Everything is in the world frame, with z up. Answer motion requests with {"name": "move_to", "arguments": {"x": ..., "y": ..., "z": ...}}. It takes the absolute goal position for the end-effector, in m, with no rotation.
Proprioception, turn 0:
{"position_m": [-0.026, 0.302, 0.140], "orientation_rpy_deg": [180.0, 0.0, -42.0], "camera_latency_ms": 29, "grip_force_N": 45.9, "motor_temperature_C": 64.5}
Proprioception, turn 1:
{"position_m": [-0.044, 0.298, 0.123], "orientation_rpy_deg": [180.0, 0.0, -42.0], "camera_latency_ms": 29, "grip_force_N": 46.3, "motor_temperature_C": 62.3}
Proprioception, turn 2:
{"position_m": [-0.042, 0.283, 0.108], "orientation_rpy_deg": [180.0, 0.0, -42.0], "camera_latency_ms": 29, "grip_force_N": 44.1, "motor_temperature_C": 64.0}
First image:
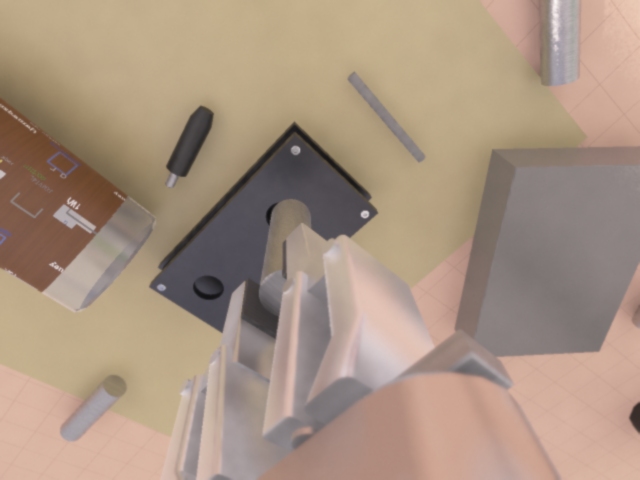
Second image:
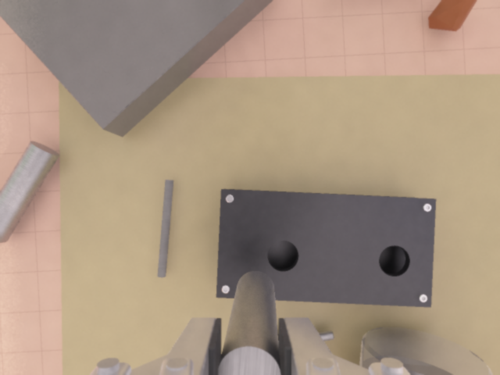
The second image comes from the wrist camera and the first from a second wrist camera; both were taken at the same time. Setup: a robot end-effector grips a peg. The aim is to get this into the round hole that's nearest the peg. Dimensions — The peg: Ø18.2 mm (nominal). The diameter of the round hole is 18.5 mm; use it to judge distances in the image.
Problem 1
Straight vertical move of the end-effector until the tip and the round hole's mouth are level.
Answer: {"name": "move_to", "arguments": {"x": -0.042, "y": 0.283, "z": 0.071}}
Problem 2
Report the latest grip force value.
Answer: 44.1 N
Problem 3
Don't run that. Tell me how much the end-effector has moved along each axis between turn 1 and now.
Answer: [0.002, -0.015, -0.015]
